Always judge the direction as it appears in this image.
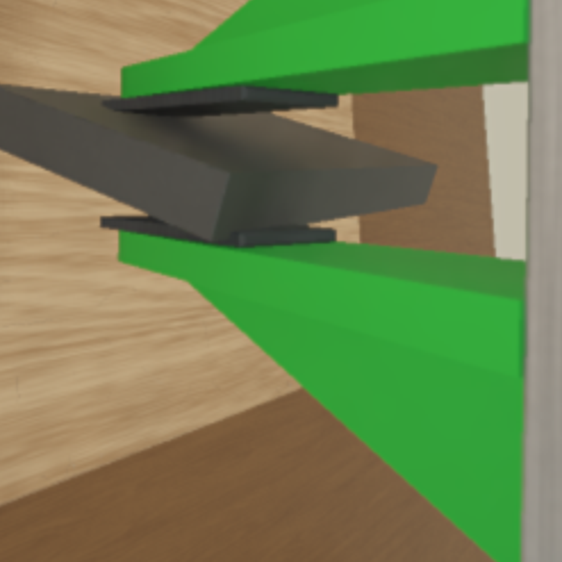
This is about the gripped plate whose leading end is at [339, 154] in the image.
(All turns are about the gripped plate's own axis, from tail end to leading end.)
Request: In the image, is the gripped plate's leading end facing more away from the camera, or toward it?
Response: away
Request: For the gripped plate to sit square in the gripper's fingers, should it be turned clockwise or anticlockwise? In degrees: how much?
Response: anticlockwise, 17°
